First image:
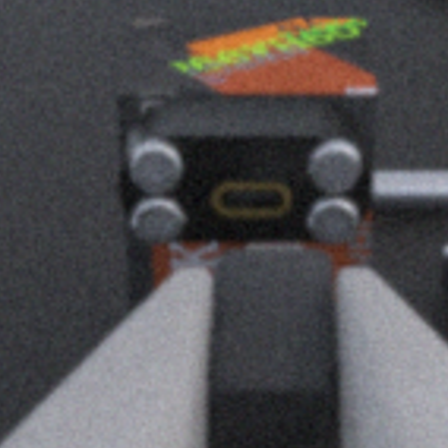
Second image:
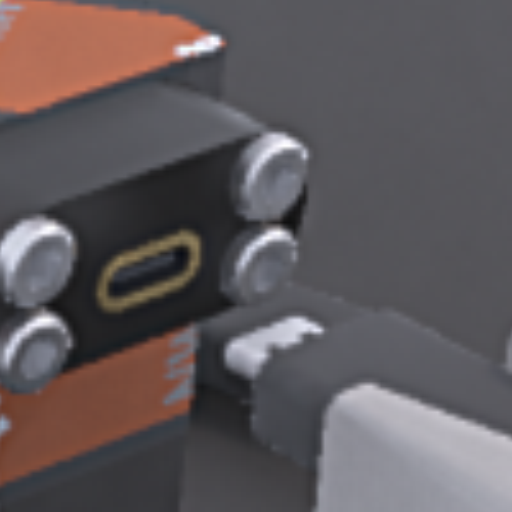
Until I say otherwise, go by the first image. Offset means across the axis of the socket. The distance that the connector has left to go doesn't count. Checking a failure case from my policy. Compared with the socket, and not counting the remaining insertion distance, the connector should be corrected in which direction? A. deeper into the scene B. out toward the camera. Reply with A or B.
B
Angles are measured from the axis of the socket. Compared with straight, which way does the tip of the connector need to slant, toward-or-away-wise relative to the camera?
Toward the camera
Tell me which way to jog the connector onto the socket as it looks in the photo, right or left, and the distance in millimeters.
Left, 3 millimeters
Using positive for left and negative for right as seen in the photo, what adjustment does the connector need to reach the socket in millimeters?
+3 mm
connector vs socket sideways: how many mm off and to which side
3 mm, right
